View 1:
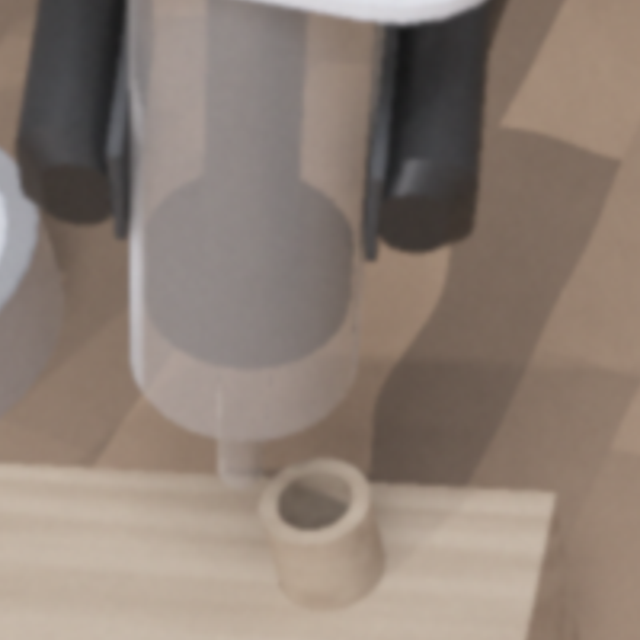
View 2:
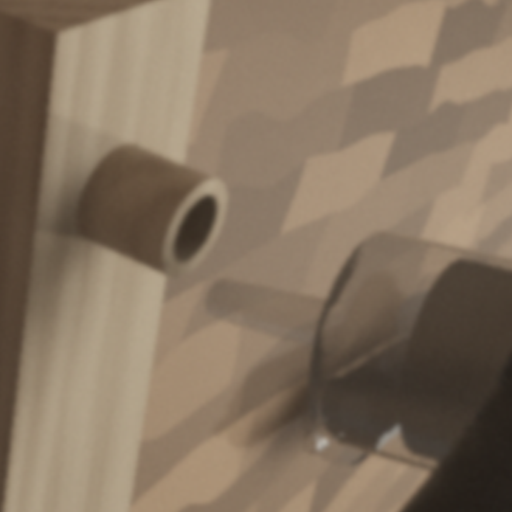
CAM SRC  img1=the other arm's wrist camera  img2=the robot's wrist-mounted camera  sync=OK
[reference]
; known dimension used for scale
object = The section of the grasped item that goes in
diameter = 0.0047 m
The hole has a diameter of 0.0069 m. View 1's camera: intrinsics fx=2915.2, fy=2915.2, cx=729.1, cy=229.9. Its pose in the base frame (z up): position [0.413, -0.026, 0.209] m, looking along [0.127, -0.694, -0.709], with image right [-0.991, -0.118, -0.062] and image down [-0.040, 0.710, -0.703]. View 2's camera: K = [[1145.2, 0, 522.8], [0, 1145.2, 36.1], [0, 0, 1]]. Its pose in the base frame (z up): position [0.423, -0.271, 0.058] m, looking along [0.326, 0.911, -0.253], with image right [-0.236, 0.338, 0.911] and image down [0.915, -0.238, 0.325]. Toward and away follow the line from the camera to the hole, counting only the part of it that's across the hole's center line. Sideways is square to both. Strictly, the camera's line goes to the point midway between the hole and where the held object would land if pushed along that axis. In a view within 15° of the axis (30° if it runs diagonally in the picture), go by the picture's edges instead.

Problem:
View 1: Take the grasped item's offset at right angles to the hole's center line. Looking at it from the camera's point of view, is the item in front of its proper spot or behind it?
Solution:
behind

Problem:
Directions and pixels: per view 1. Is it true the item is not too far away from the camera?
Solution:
No

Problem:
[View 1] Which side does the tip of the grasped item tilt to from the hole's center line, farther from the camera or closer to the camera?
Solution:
farther

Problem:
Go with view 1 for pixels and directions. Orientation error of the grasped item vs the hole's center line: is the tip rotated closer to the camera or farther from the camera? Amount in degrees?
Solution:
4 degrees farther

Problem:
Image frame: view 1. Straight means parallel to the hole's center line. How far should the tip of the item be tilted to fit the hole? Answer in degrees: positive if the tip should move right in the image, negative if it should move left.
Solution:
+11°

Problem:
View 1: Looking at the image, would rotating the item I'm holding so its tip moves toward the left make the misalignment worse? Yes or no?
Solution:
Yes
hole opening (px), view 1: (314, 501)
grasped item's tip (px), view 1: (241, 472)
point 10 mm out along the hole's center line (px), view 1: (296, 428)
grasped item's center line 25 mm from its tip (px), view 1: (248, 281)
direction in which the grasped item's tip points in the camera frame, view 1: [-0.14, 0.70, 0.70]
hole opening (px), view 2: (196, 228)
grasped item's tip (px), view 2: (217, 297)
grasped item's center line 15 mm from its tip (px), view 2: (355, 333)
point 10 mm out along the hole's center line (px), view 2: (286, 268)
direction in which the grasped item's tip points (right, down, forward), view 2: [-0.93, -0.14, 0.33]
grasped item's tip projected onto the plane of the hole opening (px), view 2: (186, 283)
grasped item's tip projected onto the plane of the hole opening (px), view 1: (248, 497)
